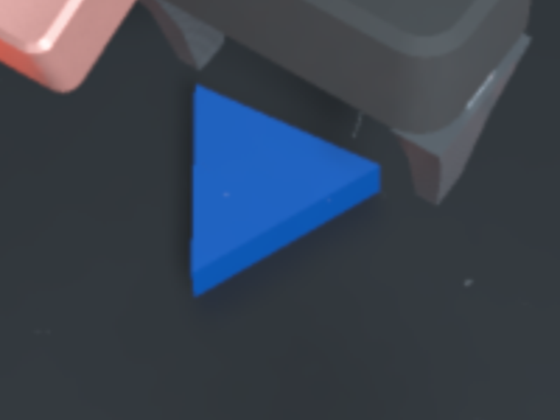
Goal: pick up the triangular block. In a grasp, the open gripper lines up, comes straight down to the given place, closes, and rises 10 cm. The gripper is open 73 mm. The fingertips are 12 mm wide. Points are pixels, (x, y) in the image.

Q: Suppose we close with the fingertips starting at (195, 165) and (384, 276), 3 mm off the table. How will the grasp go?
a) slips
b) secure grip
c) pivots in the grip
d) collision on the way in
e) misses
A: d
